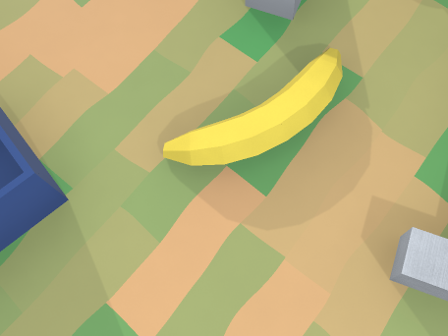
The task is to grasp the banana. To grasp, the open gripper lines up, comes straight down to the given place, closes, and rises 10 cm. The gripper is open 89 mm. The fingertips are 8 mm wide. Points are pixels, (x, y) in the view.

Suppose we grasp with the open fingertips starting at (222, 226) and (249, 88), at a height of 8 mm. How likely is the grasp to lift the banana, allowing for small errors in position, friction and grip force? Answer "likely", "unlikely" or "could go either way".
likely
